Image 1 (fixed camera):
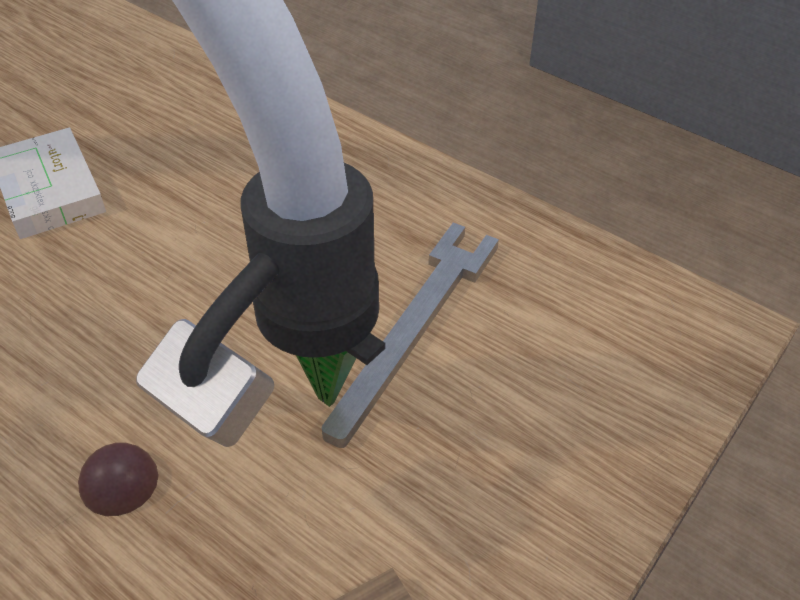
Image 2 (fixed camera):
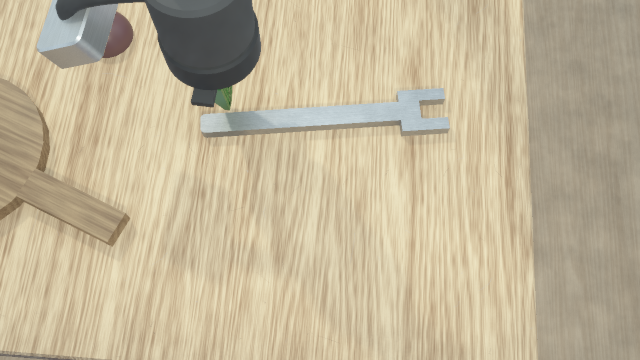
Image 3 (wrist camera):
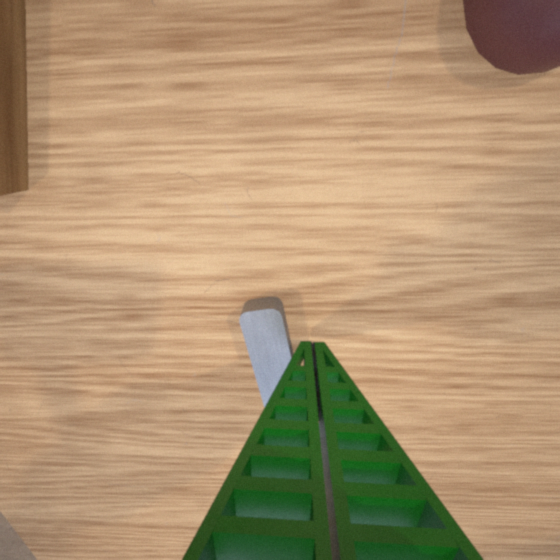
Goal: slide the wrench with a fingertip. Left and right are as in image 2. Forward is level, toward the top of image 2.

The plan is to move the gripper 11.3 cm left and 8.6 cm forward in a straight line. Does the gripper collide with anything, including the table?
Yes.
